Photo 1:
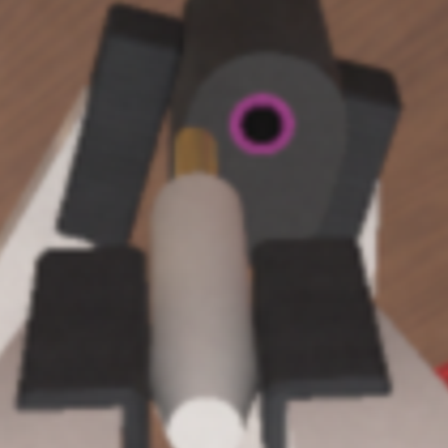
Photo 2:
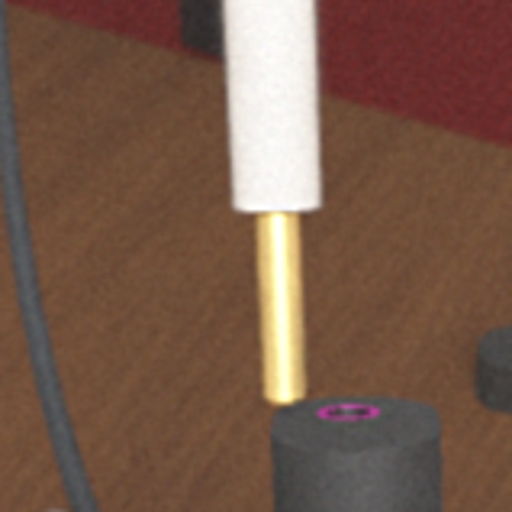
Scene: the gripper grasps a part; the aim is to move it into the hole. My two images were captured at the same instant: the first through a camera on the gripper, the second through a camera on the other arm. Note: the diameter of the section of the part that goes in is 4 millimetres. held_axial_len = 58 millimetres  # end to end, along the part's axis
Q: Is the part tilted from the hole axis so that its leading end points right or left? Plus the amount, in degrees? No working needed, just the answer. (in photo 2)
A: 0°
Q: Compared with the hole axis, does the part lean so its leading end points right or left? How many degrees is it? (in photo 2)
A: 0°
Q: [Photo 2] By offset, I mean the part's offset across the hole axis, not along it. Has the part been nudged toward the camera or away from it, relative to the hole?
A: Toward it
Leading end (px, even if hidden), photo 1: (194, 144)
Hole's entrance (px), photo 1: (261, 124)
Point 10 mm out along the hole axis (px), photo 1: (266, 160)
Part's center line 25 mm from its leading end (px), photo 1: (198, 246)
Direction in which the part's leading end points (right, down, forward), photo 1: [-0.05, -0.36, 0.93]
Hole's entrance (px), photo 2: (348, 412)
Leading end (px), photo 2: (285, 401)
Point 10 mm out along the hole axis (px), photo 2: (345, 308)
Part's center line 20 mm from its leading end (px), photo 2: (276, 183)
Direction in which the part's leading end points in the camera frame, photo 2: [0.01, 0.94, 0.34]
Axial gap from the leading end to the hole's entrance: 2 mm
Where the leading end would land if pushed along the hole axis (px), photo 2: (285, 420)
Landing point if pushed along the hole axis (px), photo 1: (194, 138)
